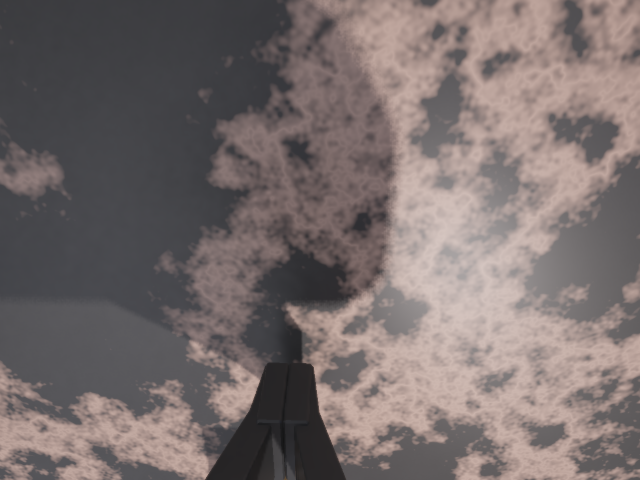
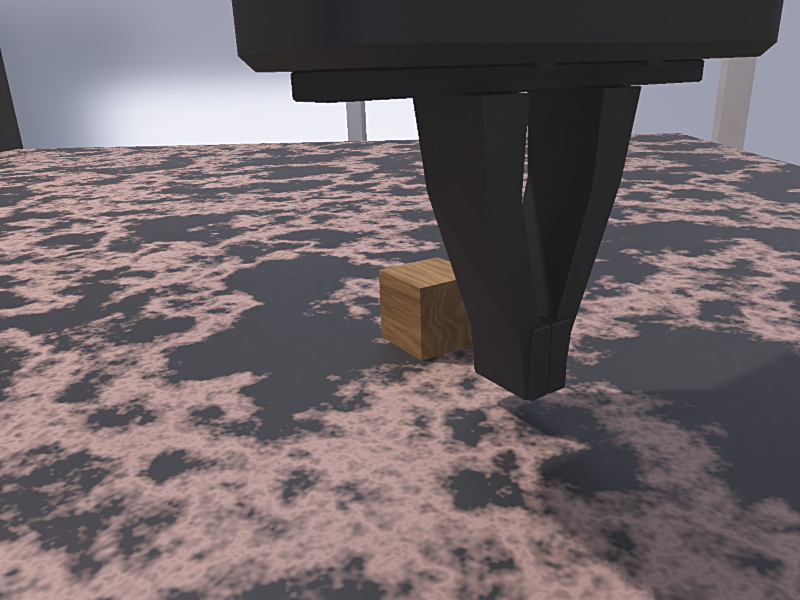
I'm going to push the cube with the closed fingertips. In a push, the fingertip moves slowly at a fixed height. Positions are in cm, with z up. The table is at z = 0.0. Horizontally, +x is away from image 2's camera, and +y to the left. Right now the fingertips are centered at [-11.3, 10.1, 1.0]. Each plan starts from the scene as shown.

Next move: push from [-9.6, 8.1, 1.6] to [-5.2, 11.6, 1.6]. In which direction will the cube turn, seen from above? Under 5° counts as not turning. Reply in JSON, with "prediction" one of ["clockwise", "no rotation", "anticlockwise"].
{"prediction": "anticlockwise"}

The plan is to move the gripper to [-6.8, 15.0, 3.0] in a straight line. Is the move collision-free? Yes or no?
No

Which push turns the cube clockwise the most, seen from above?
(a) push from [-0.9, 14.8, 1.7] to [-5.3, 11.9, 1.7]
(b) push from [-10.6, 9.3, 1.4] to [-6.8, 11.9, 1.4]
(a)

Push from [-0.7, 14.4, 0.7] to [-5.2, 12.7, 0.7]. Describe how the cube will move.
It slides along with almost no turn.

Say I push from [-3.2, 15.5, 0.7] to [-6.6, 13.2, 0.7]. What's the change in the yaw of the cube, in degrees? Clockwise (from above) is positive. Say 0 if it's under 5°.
-33
